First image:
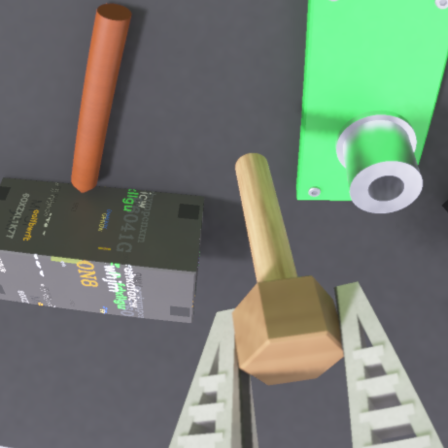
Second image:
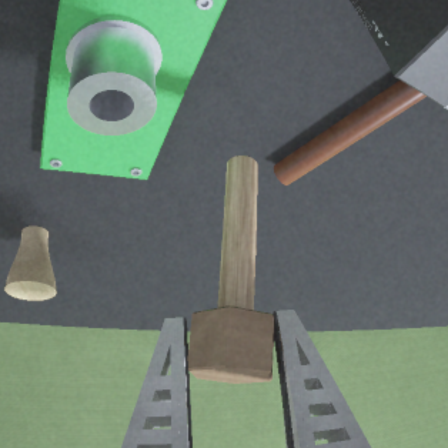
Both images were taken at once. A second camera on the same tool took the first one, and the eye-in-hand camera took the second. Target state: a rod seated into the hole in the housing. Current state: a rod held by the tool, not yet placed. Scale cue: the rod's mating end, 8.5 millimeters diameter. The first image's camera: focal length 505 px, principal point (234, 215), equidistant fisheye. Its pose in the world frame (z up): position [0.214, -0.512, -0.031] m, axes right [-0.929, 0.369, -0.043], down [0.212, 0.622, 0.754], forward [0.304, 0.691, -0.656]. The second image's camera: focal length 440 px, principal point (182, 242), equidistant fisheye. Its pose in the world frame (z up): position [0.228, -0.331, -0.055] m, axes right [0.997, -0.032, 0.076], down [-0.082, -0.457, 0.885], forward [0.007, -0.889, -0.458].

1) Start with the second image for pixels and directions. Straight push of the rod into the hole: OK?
No. Swing the rod's tail end 10° to the right, pivoting on its leading end. Move the rod 31.5 mm to the left and 24.4 mm nearer to the camera. Then guide it straight in.

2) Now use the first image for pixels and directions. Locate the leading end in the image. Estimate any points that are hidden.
(251, 164)

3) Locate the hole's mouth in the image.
(386, 188)

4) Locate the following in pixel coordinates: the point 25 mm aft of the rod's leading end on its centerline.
(267, 234)

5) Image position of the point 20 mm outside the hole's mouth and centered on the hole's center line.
(397, 244)

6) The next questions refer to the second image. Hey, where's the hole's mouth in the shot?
(111, 106)

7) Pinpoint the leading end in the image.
(242, 163)

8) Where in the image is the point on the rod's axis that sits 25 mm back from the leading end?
(239, 244)

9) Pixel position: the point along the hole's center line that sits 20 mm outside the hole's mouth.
(109, 173)

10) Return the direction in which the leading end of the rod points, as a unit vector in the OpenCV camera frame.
[0.10, -0.89, 0.45]

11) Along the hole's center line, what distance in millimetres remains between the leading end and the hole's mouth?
2.7 mm

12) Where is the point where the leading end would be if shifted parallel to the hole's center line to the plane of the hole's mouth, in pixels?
(240, 156)

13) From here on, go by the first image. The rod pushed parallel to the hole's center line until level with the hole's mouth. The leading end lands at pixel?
(251, 157)

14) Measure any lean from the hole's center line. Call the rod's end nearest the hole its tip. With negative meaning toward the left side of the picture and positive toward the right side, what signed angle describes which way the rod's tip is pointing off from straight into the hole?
-10°

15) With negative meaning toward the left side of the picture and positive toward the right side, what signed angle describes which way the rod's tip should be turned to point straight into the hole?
+10°
